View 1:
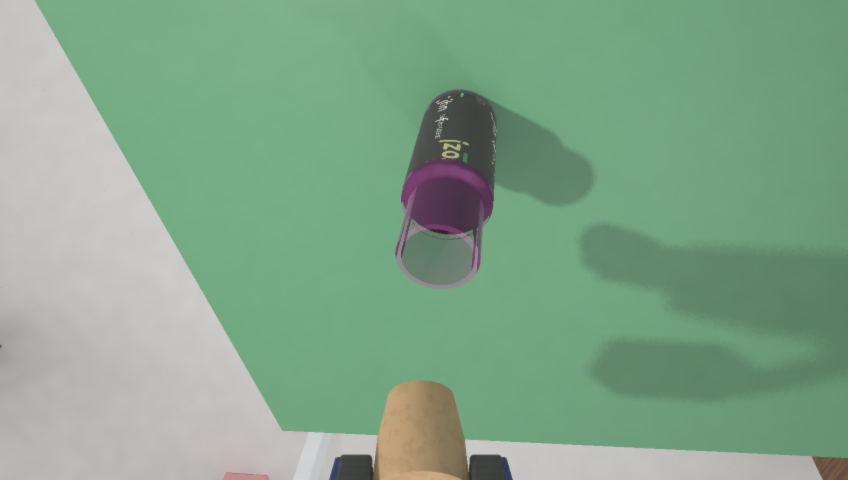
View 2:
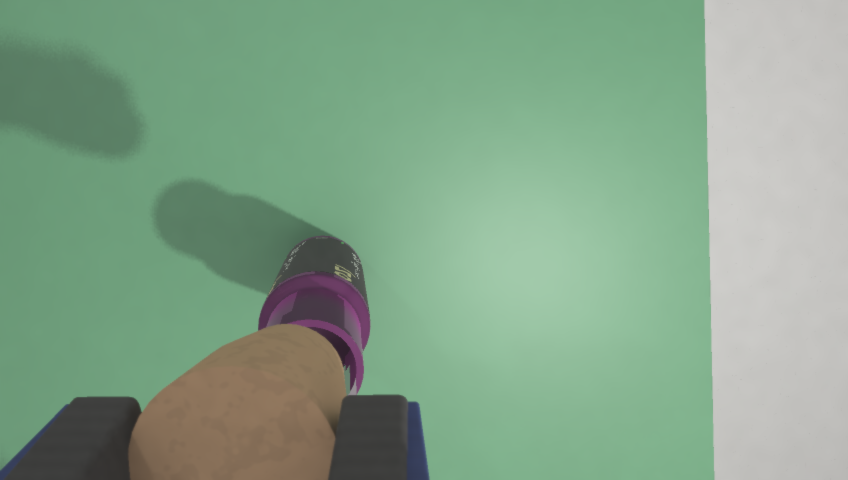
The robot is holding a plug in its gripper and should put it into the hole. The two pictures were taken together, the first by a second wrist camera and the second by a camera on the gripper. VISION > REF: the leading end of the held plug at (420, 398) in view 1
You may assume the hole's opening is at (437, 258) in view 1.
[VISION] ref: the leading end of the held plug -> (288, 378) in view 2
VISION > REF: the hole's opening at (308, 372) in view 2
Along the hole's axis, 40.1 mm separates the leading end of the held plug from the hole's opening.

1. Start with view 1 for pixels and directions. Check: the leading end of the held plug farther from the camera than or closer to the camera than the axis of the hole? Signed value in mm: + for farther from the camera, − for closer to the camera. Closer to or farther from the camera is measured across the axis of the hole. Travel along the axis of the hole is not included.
18.1

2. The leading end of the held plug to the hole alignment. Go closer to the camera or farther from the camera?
Closer

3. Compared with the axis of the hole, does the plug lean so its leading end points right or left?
Left

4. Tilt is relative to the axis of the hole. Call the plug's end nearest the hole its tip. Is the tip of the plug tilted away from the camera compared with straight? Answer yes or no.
no

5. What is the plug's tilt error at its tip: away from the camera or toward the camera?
The tip is off by 3° toward the camera.
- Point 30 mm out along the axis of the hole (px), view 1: (425, 329)
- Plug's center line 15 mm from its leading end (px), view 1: (420, 449)
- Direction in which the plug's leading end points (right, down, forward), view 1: [0.00, -0.68, 0.73]
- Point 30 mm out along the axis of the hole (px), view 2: (298, 440)
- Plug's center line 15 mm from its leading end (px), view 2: (261, 421)
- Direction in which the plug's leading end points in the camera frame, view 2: [-0.02, -0.14, 0.99]
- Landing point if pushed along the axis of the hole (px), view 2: (305, 303)
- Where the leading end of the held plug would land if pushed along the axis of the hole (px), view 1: (436, 297)

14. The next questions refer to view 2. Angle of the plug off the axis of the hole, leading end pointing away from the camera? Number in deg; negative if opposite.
2

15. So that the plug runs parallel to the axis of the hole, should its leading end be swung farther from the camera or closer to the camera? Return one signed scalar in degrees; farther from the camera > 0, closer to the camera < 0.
-2

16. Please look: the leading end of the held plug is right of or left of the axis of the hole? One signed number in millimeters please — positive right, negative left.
-3.8

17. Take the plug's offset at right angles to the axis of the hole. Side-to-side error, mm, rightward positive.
-3.8 mm
